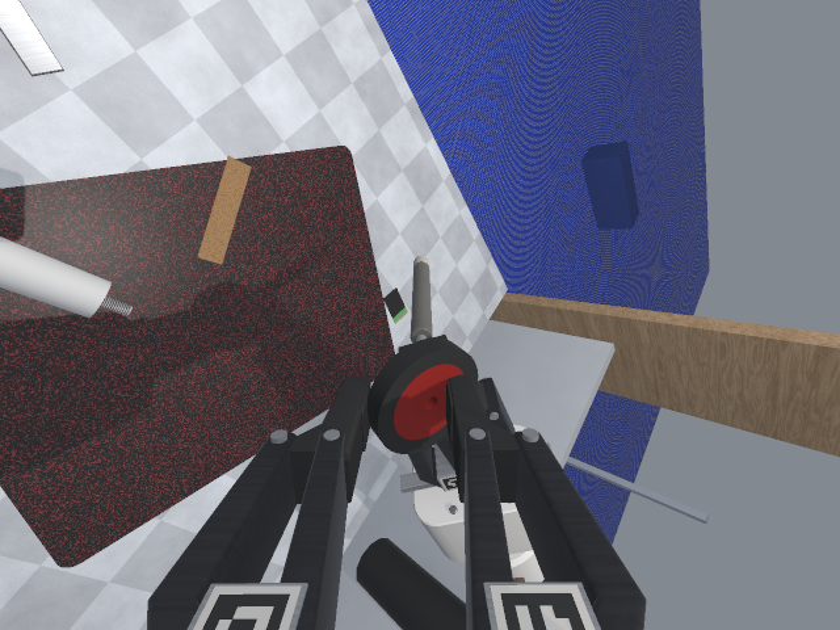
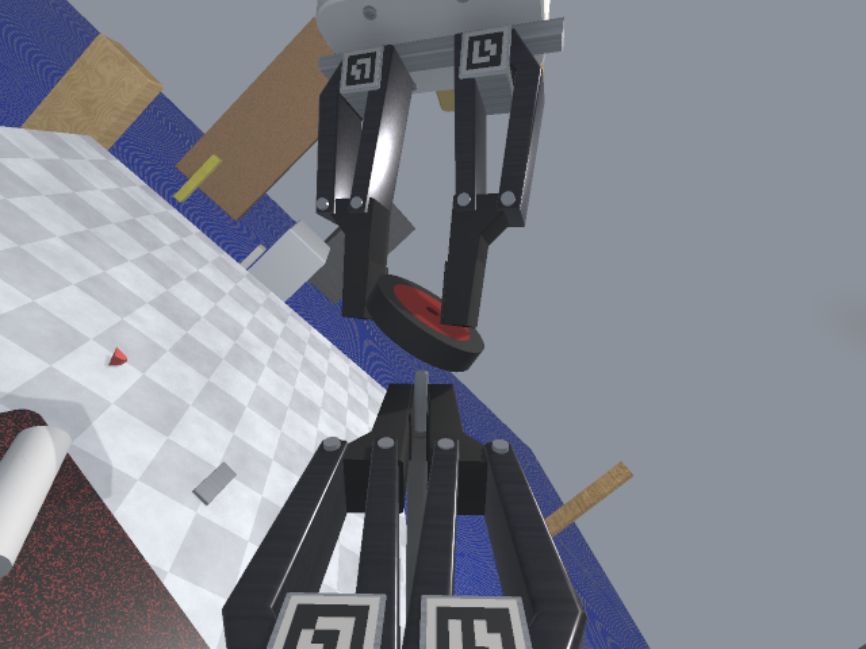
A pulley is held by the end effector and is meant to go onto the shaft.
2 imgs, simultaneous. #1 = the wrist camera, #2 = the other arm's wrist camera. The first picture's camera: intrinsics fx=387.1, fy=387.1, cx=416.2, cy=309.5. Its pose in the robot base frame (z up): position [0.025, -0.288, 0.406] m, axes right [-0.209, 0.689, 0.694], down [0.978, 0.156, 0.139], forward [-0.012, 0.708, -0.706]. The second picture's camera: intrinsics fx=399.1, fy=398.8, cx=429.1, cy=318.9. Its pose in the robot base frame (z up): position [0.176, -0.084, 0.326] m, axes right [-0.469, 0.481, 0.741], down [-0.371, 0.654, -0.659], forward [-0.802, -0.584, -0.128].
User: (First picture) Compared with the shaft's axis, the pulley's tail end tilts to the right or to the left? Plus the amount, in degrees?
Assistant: Right, 34°
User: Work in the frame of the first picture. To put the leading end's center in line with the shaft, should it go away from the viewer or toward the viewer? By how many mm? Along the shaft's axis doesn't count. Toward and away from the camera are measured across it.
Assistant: Away, 0.7 mm
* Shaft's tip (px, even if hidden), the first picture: (421, 367)
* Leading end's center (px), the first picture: (417, 389)
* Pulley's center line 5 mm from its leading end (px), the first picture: (424, 396)
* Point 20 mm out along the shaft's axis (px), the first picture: (421, 398)
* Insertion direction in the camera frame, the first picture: [0.01, -0.47, 0.88]
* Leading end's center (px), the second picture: (418, 331)
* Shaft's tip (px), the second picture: (421, 370)
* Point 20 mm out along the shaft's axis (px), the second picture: (422, 319)
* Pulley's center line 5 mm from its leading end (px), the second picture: (425, 321)
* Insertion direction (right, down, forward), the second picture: [-0.01, 0.99, 0.14]
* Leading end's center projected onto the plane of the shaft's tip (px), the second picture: (418, 370)
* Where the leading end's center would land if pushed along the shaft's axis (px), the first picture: (417, 366)
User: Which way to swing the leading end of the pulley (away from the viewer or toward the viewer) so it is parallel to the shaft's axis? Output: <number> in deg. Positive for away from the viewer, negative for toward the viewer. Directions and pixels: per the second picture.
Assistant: -13
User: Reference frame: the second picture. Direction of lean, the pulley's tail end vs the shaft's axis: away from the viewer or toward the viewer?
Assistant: Toward
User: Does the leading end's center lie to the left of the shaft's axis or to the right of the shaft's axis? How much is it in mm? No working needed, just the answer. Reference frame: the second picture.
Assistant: Left, 1.3 mm
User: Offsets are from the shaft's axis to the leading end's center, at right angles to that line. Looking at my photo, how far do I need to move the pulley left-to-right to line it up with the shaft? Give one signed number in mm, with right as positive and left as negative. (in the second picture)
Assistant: +1.3 mm
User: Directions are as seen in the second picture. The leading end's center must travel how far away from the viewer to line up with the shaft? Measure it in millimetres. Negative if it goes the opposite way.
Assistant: -1.2
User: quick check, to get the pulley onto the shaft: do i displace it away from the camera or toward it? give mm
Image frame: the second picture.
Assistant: toward the camera, 1.2 mm
